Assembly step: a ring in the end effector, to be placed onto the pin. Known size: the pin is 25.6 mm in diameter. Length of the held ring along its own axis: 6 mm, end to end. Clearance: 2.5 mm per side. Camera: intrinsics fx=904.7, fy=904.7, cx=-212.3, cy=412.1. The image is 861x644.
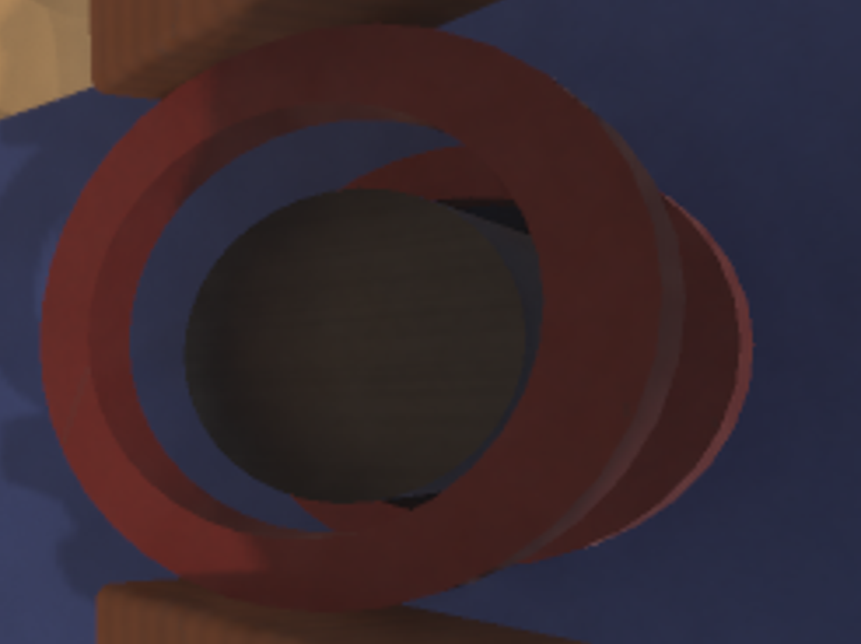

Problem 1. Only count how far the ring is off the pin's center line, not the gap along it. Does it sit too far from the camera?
No.

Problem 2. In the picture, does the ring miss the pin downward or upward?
It misses upward in the picture.

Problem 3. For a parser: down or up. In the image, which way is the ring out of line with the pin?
up

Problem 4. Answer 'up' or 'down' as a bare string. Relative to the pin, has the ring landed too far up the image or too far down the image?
up
